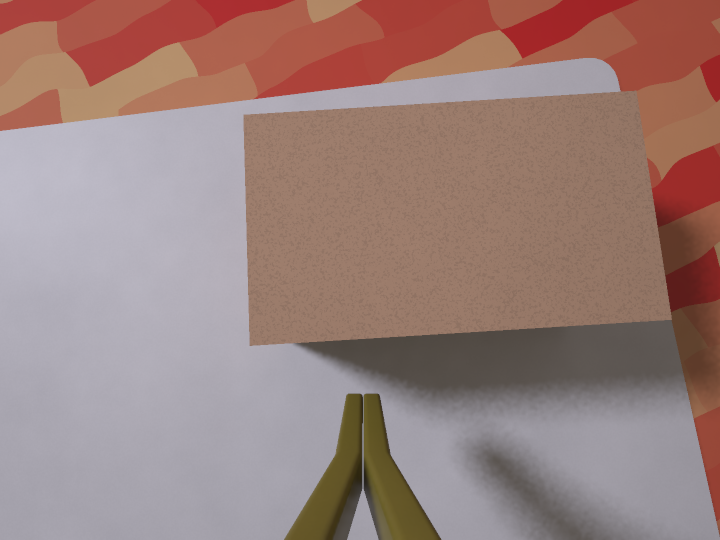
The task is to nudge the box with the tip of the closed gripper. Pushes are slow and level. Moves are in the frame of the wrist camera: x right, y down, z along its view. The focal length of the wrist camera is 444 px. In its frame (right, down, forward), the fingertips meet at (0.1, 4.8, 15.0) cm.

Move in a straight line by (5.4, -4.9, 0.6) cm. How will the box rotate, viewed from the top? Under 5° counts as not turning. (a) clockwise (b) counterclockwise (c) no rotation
b

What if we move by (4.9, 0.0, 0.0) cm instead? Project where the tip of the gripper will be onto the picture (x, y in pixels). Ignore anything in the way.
(506, 411)

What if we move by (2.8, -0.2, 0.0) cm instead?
(445, 405)

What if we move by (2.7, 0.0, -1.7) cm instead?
(454, 429)
